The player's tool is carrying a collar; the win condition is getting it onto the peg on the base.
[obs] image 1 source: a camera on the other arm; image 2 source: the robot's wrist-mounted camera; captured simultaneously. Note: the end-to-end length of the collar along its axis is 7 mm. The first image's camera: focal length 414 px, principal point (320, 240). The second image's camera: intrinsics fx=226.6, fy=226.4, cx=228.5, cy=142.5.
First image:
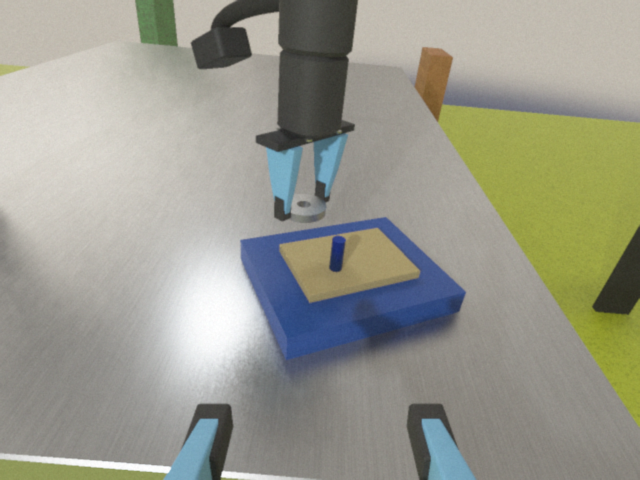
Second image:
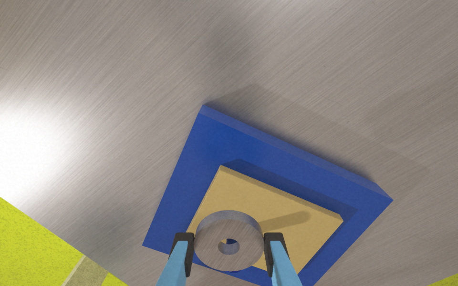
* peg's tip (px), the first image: (339, 239)
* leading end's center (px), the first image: (303, 211)
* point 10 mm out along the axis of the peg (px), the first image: (340, 229)
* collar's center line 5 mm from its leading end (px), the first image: (303, 206)
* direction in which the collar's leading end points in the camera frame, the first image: [-0.08, 0.84, 0.54]
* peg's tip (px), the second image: (233, 267)
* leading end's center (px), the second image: (229, 236)
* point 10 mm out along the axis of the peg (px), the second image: (233, 281)
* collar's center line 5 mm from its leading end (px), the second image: (228, 243)
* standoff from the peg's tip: 10.5 mm
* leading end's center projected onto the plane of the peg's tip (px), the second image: (229, 223)
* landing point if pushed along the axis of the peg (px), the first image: (302, 222)

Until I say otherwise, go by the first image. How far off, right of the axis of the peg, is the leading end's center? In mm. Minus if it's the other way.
-32.2

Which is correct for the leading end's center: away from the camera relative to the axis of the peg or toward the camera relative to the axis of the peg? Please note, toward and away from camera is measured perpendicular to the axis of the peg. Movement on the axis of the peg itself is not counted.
away

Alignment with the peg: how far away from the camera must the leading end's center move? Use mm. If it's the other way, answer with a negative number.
-22.1

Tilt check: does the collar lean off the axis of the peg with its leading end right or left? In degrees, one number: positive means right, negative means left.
0

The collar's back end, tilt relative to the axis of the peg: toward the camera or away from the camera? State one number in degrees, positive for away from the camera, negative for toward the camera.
0
